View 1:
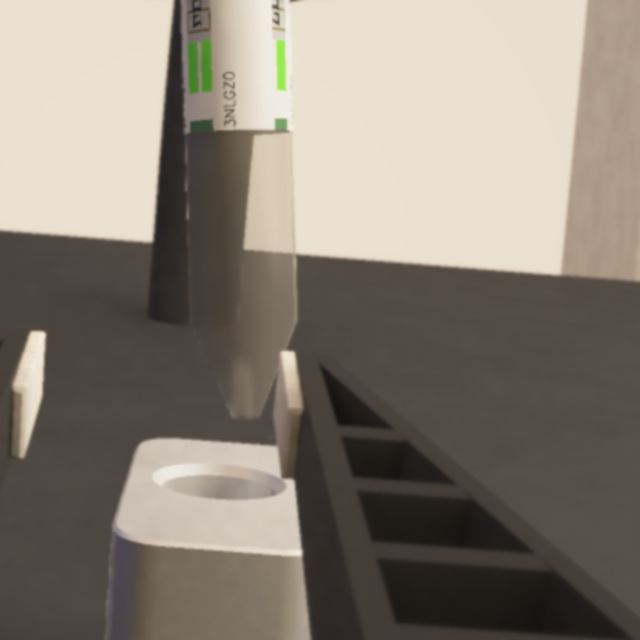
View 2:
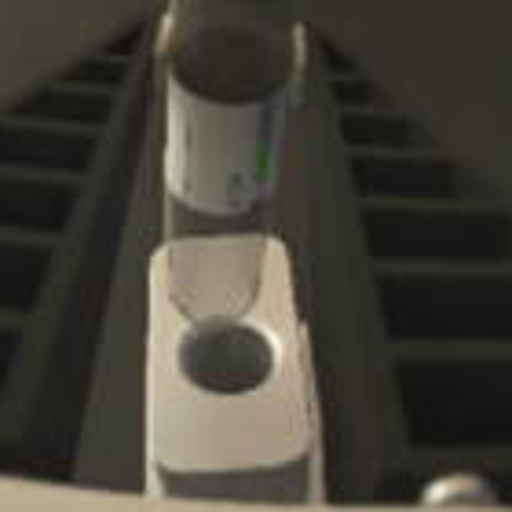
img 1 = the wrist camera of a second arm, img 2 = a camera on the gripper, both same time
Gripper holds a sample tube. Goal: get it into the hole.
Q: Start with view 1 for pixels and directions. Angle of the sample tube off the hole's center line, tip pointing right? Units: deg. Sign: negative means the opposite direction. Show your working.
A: Tip at (246, 417)
50 mm back along its center line: (239, 175)
If it were straight, that would be at (264, 176)
The difference has a component of 24.3 px left
At about 4.89 px/mm, that's 24.3 / 4.89 = 5.0 mm
Its upper end leans asin(5.0 / 50) = 6° that way, so its tip points right
=> 6
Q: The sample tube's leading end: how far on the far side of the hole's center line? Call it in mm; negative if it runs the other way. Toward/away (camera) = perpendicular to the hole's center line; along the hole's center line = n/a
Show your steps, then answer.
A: View 1: tip at (246, 417), hole at (219, 480)
View 2: tip at (209, 329), hole at (229, 354)
Let g be the gap along the axis, d the offset away from view 1's camera, and s the offset to the right in view 1
s ≈ 4.5 mm
In view 1 it looks 13.3 mm out along the axis: 0.97 g + 0.26 d = 13.3
In view 2 it looks 6.6 mm out along the axis: 0.57 g - 0.82 d + 0.02 s = 6.6
Solving: g = 13.4 mm, d = 1.3 mm
=> 1.3
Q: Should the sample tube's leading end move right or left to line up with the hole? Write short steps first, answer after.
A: Tip at (246, 417), hole at (219, 480)
Gap along the axis ≈ 13.4 mm
Pushed straight in, it lands at (241, 480)
Its miss has a component of 21.7 px right
Scale that way ≈ 4.82 px/mm
Offset = 21.7 / 4.82 = 4.5 mm
=> left
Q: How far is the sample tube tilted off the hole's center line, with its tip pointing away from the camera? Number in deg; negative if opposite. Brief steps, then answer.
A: If it were straight, the sample tube would be seen about 78° from end-on
It's seen about 81° from end-on
Its upper end leans 81 - 78 = 3° away from the camera, so its tip points towards the camera
=> -3
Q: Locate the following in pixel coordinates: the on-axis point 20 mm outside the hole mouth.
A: (226, 385)
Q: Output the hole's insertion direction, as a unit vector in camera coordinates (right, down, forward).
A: [-0.07, 0.99, 0.10]
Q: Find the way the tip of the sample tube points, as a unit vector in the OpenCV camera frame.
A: [0.03, 1.00, 0.03]
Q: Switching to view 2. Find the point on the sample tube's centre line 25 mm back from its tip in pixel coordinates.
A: (213, 272)
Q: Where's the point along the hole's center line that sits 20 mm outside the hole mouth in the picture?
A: (226, 308)
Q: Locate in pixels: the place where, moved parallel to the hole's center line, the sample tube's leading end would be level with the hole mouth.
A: (212, 359)
